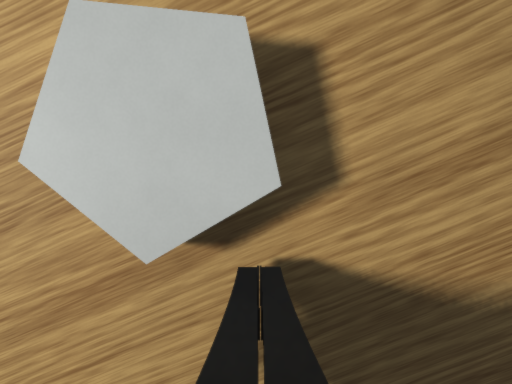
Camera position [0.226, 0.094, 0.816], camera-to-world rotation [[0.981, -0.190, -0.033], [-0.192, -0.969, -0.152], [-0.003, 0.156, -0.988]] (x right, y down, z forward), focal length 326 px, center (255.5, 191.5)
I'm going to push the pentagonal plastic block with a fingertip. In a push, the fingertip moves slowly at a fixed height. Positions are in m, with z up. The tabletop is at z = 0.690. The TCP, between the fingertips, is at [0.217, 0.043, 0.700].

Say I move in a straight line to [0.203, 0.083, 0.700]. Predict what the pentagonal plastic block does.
It slides along with almost no turn.

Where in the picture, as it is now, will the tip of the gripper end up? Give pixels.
[199, 182]

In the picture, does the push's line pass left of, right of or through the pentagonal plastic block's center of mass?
Through it

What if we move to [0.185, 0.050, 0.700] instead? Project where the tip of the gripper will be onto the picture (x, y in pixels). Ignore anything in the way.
[173, 278]

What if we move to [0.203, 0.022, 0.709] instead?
[231, 349]
